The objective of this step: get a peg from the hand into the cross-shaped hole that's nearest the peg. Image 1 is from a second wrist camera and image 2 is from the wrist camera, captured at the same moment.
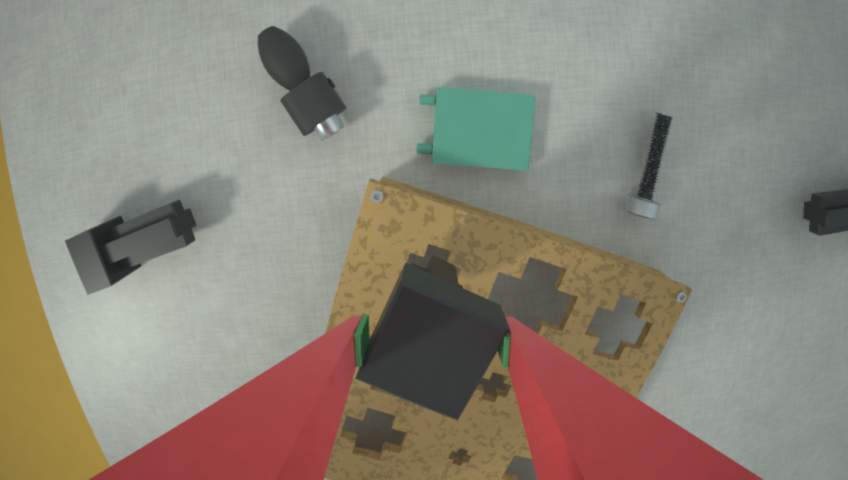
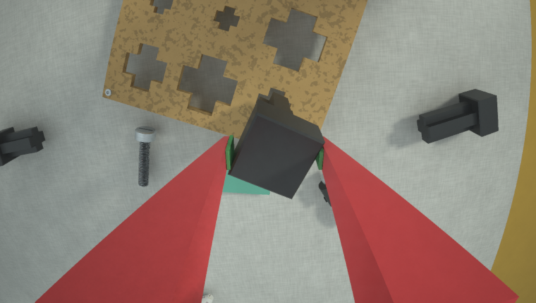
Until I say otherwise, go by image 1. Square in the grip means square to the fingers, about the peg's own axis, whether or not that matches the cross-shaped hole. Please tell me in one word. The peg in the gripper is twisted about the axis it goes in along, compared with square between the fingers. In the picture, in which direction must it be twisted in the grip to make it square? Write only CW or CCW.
CCW

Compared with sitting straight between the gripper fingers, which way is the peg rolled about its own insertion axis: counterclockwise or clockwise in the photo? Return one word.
clockwise

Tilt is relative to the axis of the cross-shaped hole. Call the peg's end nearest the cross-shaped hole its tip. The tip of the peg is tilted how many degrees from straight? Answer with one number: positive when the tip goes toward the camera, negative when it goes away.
-5.3°

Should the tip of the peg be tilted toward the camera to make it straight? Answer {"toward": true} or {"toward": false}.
{"toward": true}

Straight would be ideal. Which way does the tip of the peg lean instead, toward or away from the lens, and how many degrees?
Away from the lens, 5.3°

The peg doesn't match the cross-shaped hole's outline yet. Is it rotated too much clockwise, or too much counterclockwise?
It's rotated too much clockwise.

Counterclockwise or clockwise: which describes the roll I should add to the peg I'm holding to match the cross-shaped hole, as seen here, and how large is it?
Counterclockwise, 6.7°.

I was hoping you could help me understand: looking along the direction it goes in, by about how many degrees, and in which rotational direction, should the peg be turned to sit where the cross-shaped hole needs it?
6.7° counterclockwise
